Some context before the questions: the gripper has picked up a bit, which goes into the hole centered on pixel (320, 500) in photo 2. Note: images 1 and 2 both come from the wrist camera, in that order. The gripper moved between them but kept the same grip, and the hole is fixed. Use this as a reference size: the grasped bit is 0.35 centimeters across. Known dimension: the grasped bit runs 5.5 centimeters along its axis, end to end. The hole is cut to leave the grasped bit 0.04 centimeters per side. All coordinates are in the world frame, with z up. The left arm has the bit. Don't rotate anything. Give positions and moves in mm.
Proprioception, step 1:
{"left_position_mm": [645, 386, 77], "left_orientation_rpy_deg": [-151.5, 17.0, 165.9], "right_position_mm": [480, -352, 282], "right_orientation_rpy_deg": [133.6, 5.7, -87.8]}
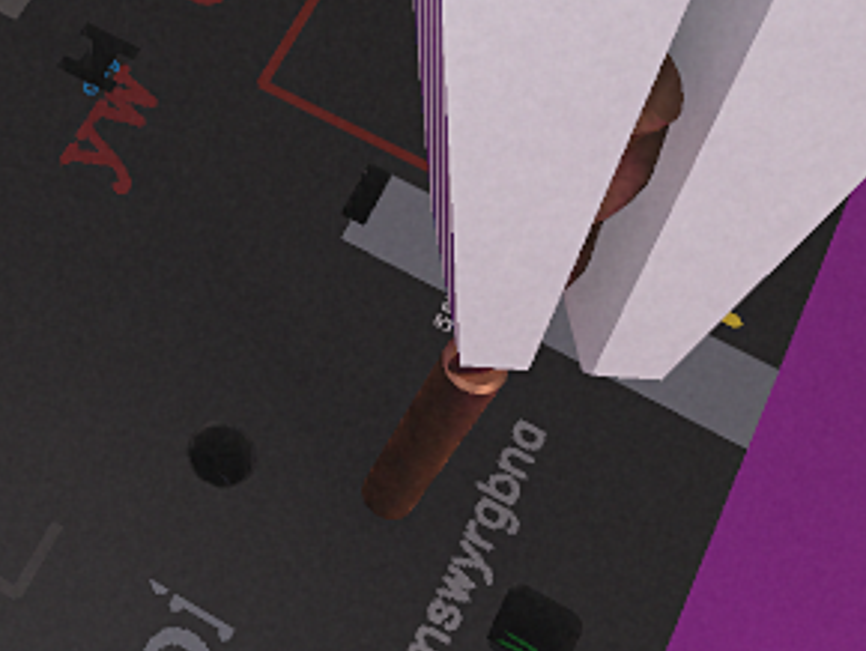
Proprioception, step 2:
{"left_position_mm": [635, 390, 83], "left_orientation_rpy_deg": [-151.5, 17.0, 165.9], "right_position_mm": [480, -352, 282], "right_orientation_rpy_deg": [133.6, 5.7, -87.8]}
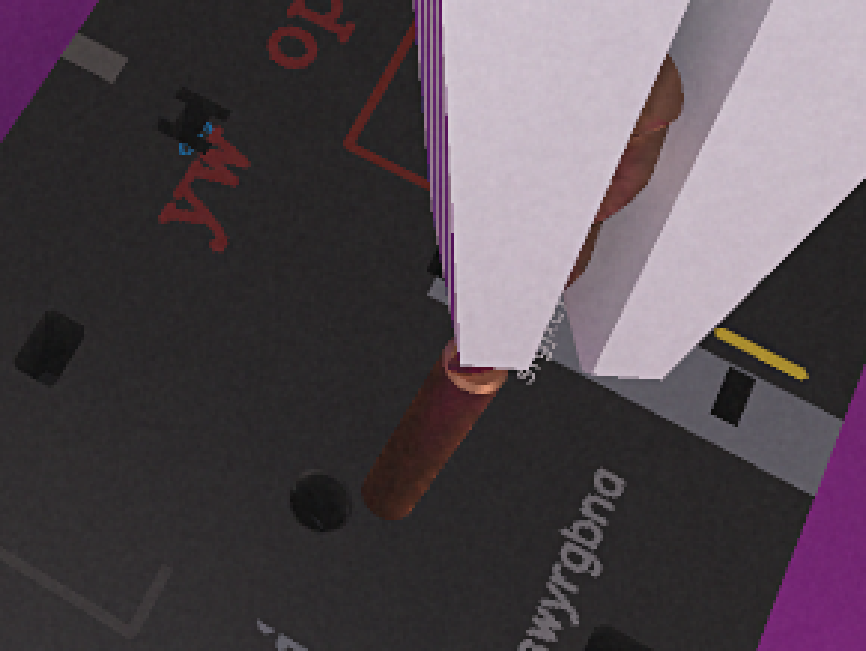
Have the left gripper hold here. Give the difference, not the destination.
[0, 0, 0]

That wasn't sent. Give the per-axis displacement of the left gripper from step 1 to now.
[-10, 4, 6]

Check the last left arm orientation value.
[-151.5, 17.0, 165.9]
